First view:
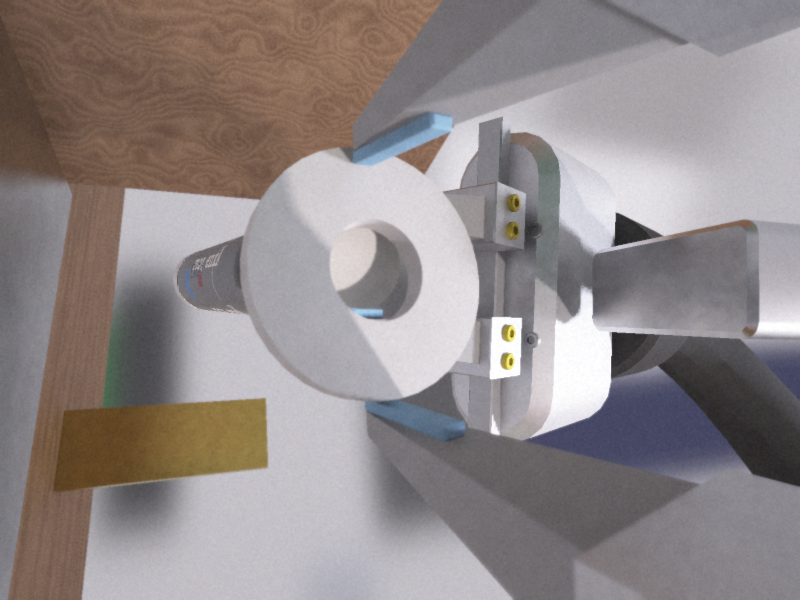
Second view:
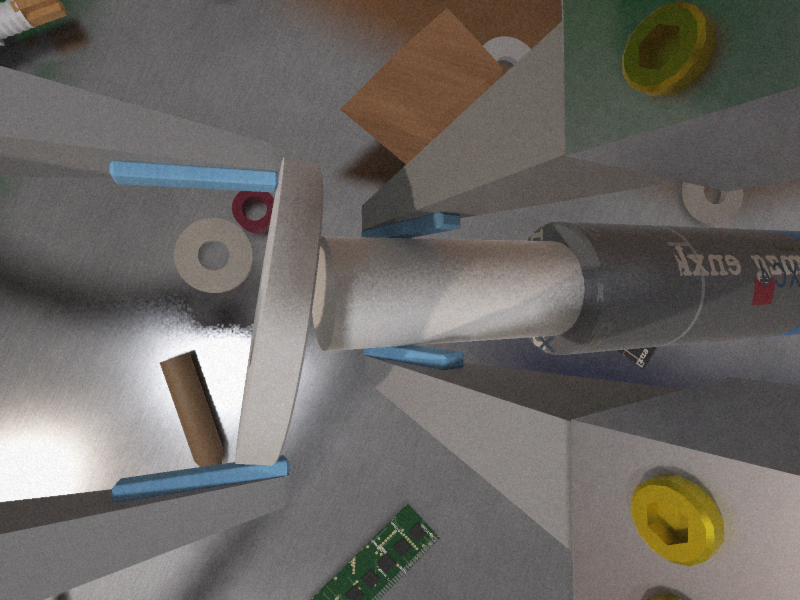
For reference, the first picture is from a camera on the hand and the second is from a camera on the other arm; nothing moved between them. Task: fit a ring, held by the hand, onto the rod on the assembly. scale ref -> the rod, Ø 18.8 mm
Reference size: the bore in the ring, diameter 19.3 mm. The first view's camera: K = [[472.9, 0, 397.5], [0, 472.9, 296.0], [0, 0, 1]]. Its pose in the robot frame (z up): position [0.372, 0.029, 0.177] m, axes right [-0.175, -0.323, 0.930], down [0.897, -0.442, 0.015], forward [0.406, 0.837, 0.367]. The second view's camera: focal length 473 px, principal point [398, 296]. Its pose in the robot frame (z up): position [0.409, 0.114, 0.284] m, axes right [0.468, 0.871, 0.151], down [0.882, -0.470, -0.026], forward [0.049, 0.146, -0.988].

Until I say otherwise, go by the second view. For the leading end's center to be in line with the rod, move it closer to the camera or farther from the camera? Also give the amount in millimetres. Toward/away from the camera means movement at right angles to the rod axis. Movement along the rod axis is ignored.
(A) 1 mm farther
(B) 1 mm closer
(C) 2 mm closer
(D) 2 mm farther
C

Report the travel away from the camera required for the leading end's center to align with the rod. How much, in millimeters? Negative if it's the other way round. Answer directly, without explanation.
-2

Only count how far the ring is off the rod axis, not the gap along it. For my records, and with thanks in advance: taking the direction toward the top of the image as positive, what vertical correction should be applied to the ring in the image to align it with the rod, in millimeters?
+3 mm

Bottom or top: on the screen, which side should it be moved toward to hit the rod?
top

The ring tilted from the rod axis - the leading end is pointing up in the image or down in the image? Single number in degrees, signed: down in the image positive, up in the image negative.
+10

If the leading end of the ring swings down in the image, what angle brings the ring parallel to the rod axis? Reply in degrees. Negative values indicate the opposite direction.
-10

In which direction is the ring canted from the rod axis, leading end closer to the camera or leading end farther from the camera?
closer

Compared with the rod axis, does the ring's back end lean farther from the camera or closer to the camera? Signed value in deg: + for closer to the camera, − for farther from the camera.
-4
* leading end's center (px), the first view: [365, 275]
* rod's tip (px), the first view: [362, 263]
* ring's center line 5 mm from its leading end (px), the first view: [377, 269]
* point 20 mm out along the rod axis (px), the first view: [420, 256]
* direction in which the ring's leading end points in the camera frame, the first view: [-0.50, 0.17, 0.85]
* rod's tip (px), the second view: [321, 293]
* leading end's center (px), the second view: [293, 311]
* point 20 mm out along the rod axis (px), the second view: [188, 296]
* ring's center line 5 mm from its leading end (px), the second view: [261, 307]
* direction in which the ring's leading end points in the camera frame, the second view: [0.94, 0.15, 0.30]
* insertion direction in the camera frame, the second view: [0.93, -0.02, 0.36]
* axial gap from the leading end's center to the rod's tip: 5 mm
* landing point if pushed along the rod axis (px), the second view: [320, 310]
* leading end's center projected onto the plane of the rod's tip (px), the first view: [354, 276]

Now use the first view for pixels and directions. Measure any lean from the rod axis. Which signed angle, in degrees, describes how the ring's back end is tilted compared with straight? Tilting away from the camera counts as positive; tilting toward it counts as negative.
-2°

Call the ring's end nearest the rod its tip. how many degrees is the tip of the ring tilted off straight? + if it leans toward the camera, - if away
-2°
